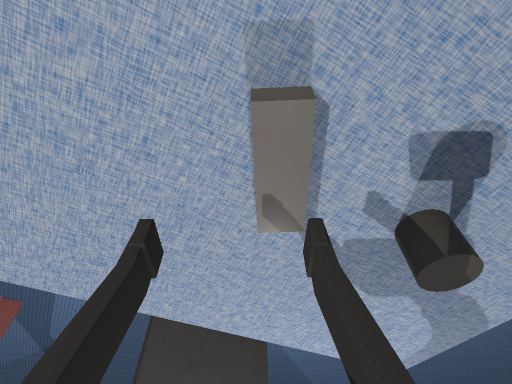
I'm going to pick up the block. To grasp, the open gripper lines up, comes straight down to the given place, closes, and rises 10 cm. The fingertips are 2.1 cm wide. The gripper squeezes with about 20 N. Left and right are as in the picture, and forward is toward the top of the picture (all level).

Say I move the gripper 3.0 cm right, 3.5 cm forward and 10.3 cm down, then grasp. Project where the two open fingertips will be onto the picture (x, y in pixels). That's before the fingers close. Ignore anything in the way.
[231, 84] and [334, 84]

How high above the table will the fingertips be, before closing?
0.7 cm

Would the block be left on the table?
No

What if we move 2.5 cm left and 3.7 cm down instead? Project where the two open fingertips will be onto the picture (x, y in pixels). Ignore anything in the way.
[131, 186] and [252, 186]

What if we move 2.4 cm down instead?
[170, 202] and [299, 202]

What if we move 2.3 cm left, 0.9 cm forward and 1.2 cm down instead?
[112, 205] and [255, 204]

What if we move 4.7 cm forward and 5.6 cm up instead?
[53, 280] and [361, 279]
